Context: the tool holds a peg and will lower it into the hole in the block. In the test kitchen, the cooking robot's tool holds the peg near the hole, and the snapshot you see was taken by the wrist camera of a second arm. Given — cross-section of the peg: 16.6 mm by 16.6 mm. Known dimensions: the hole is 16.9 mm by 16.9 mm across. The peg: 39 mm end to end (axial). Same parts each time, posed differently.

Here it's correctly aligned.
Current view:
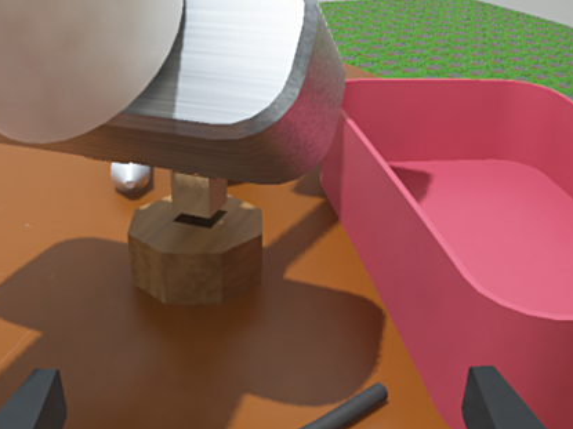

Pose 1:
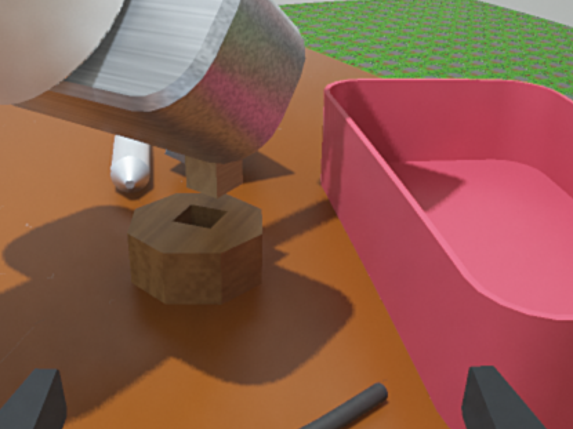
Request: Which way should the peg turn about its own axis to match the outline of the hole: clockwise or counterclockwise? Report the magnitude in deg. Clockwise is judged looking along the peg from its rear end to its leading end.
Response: Counterclockwise, 15°
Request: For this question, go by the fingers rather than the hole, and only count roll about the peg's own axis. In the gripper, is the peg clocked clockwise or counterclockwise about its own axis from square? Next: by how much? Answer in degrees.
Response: 0°
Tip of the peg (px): [214, 185]
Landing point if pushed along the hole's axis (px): [215, 202]
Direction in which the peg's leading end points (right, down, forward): [0.04, 0.84, 0.54]

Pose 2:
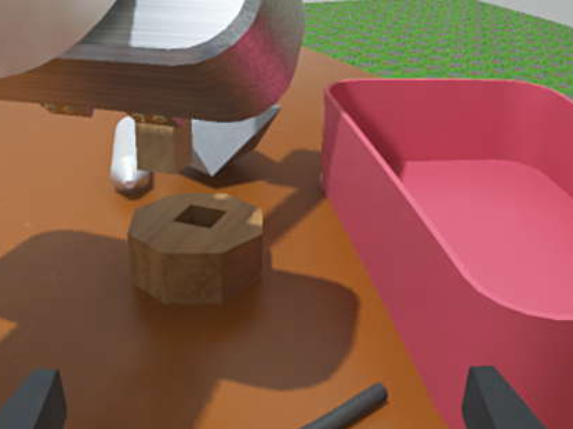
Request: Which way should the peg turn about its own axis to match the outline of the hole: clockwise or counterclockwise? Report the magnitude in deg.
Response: Clockwise, 2°
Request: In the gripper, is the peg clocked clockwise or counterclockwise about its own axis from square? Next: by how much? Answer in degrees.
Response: 0°
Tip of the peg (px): [165, 166]
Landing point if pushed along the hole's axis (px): [167, 214]
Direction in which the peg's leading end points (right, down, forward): [0.02, 0.91, 0.42]

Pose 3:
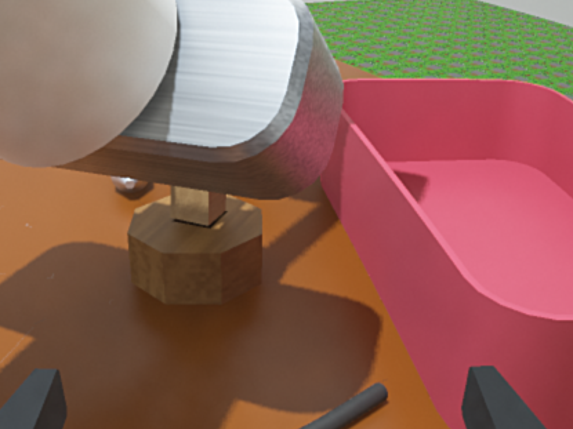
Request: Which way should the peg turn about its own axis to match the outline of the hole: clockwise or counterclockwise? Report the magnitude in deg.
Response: 0°
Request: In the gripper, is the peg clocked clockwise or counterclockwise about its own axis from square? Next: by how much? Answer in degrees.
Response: 0°
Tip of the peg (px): [198, 213]
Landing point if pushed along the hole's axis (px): [198, 218]
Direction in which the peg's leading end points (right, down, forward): [-0.01, 0.89, 0.46]

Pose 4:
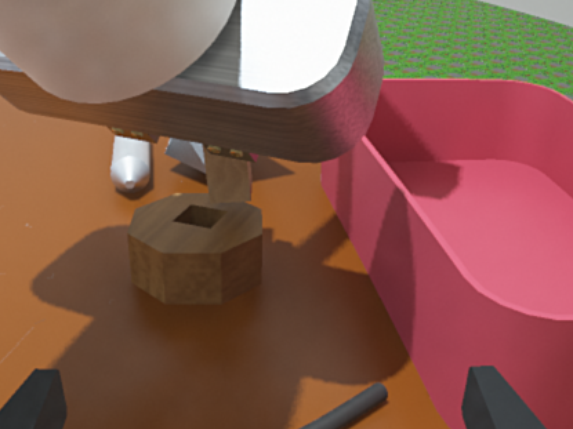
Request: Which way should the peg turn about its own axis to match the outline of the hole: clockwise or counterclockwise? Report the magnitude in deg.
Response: Clockwise, 20°
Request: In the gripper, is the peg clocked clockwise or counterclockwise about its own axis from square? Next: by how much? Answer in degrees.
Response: Counterclockwise, 21°
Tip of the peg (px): [231, 192]
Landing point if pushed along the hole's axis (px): [231, 207]
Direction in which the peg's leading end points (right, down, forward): [0.12, 0.84, 0.53]

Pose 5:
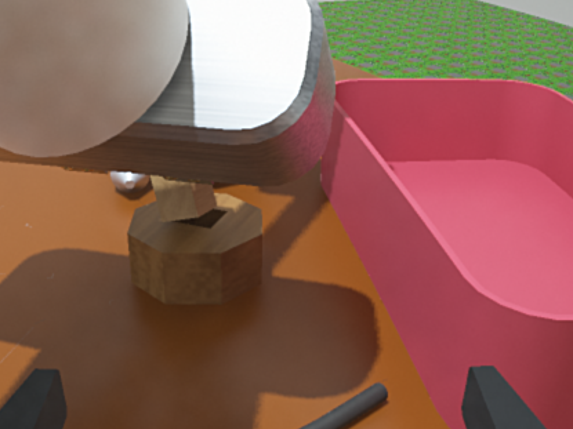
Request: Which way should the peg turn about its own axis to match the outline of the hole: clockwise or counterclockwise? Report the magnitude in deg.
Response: Clockwise, 1°
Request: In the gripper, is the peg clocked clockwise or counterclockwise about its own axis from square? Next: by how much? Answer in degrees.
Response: Clockwise, 9°
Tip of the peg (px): [190, 214]
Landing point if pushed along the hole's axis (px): [190, 222]
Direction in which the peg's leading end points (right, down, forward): [0.23, 0.95, 0.22]

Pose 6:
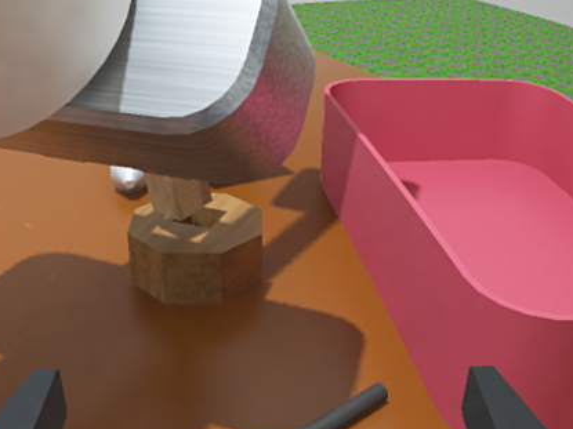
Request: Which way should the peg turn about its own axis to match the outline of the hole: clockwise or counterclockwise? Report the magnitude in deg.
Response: Counterclockwise, 22°
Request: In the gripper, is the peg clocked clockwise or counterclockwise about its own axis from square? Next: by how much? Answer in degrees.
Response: Clockwise, 21°
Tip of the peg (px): [182, 204]
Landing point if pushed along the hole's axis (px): [183, 229]
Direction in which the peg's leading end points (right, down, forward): [0.19, 0.81, 0.56]
